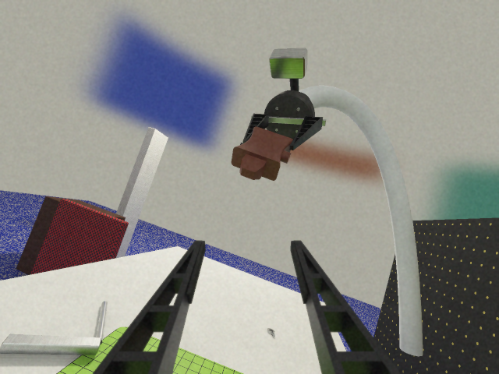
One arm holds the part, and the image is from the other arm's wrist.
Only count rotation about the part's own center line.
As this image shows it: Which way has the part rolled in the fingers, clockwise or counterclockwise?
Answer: clockwise
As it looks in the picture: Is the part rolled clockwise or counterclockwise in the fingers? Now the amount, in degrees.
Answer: clockwise, 15°
